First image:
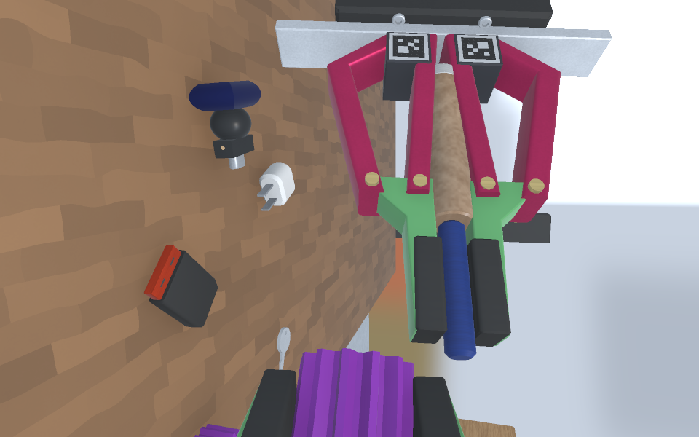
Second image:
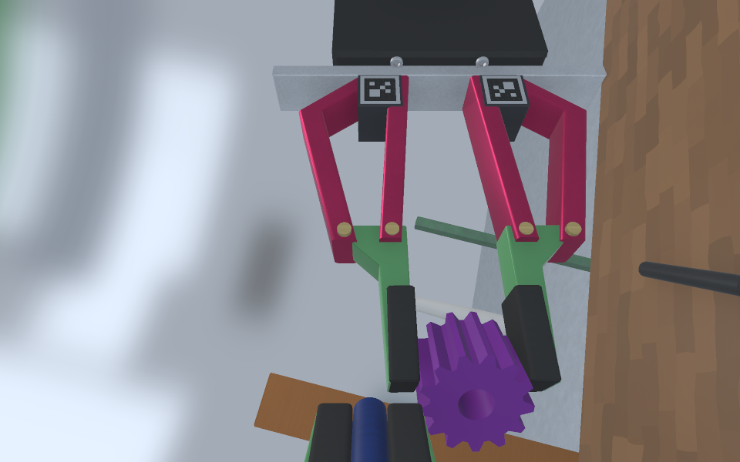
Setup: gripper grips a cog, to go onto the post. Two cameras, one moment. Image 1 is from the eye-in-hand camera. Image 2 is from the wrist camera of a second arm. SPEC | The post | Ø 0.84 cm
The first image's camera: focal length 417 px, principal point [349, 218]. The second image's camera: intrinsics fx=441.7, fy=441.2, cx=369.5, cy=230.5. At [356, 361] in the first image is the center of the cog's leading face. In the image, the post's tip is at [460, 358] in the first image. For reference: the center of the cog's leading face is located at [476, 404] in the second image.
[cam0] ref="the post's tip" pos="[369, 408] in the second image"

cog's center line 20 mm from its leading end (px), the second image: [463, 360]
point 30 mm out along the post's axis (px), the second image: [369, 346]
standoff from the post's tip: 2.3 mm
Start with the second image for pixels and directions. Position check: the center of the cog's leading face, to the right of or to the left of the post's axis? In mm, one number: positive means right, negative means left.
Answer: 27.1
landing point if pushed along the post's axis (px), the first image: [357, 353]
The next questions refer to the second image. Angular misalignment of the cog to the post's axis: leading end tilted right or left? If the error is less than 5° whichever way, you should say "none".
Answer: none
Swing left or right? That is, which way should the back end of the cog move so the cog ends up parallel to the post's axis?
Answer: left
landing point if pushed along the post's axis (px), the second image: [478, 410]
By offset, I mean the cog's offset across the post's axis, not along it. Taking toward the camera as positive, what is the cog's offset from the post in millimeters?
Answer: -5.8 mm
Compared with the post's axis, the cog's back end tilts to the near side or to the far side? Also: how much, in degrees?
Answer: near side, 1°
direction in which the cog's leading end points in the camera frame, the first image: [0.08, -0.86, 0.50]
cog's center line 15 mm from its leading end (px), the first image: [352, 423]
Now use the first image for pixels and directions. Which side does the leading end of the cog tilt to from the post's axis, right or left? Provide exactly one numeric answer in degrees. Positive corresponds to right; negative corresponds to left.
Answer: 2
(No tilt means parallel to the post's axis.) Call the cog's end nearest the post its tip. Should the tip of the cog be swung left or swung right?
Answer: It should be swung left.
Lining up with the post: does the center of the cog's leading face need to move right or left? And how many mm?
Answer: right, 27.6 mm
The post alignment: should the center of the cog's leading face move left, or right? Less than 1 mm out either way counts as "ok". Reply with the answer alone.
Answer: right
